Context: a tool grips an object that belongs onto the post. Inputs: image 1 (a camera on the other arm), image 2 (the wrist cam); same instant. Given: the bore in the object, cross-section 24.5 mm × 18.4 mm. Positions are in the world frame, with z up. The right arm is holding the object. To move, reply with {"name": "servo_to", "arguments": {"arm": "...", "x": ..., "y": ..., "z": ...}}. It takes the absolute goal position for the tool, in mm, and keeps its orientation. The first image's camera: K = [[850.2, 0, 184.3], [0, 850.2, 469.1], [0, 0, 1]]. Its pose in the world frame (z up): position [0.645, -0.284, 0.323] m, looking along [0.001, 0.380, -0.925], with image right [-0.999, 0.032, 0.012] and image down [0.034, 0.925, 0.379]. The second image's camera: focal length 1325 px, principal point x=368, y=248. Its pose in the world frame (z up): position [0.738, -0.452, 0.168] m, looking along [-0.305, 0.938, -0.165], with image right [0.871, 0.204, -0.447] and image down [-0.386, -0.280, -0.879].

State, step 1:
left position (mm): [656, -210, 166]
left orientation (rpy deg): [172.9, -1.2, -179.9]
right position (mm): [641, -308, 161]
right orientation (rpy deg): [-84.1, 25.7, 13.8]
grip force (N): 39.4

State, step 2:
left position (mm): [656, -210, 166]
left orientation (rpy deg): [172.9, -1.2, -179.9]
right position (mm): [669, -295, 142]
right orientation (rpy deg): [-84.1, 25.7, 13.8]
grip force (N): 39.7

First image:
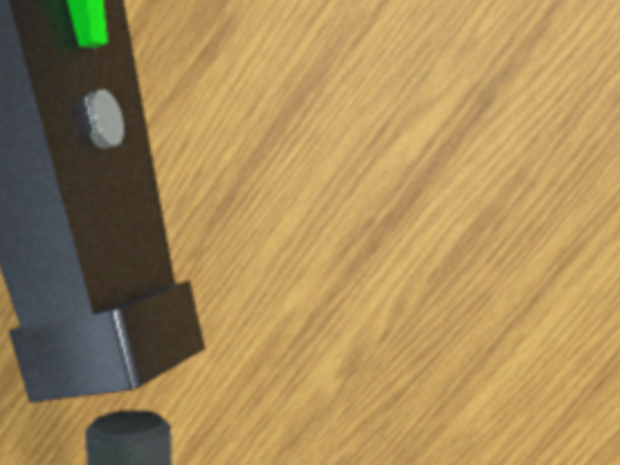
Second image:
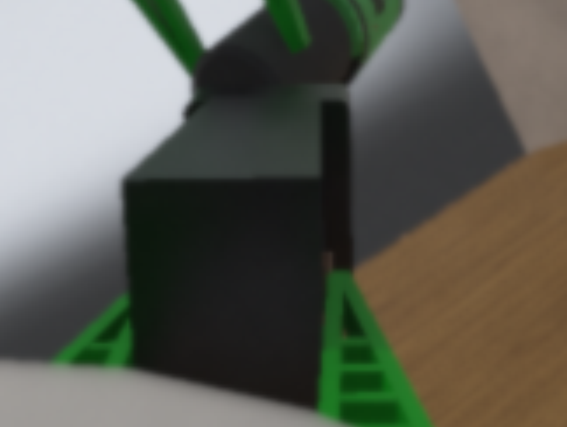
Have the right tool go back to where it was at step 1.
{"name": "servo_to", "arguments": {"arm": "right", "x": 641, "y": -308, "z": 161}}
